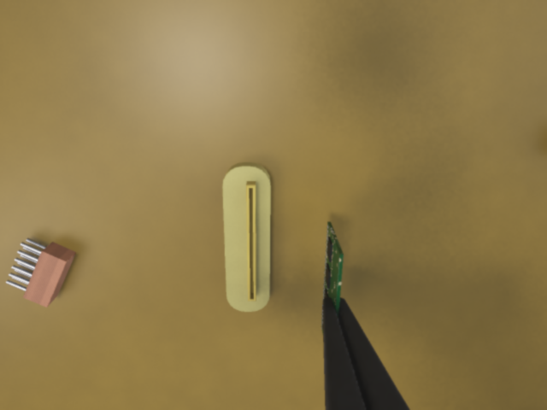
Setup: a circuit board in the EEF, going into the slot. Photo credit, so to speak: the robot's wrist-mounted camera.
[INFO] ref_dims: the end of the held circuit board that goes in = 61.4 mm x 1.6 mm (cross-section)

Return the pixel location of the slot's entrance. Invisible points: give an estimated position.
(251, 246)
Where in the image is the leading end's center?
(325, 276)
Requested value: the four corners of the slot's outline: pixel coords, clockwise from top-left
(248, 189), (252, 189), (253, 298), (250, 298)
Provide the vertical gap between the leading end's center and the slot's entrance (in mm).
1.0 mm
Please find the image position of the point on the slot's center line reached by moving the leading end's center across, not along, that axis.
(251, 247)
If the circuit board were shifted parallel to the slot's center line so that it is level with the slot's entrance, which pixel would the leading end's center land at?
(325, 275)
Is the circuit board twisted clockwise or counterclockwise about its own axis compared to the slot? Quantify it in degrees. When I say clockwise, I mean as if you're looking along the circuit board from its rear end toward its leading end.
0°
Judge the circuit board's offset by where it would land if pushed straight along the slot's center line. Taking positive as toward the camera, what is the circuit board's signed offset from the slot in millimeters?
-21.0 mm
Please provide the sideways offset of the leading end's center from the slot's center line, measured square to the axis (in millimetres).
41.5 mm
